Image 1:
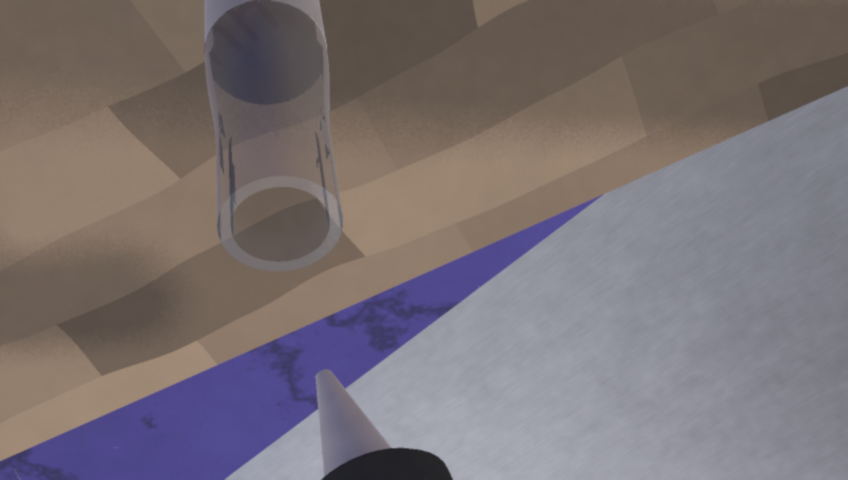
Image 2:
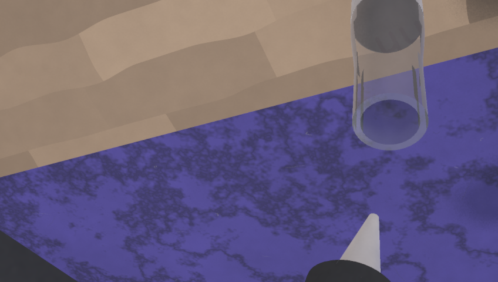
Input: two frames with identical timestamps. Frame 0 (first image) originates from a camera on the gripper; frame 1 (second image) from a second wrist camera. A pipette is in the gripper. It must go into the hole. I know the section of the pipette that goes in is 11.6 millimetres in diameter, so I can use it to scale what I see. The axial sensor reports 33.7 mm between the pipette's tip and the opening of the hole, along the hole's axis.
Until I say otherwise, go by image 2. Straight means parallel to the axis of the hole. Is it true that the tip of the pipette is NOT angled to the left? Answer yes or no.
yes

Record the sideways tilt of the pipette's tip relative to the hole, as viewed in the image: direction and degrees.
Right, 11°

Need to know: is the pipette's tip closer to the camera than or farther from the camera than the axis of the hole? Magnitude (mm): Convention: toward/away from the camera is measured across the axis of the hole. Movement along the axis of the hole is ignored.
Farther, 0.4 mm

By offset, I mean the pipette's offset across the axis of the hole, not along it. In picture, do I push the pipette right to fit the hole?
Yes
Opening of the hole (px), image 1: (280, 225)
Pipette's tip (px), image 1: (323, 375)
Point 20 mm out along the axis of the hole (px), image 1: (288, 313)
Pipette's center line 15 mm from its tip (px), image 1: (357, 459)
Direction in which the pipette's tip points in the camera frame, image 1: [-0.35, -0.63, 0.70]
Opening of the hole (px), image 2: (389, 122)
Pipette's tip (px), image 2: (373, 216)
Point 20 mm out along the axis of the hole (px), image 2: (391, 174)
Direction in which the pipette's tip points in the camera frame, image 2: [0.34, -0.63, 0.70]
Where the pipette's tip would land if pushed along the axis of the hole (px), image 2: (373, 124)
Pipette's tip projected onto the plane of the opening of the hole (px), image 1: (306, 217)
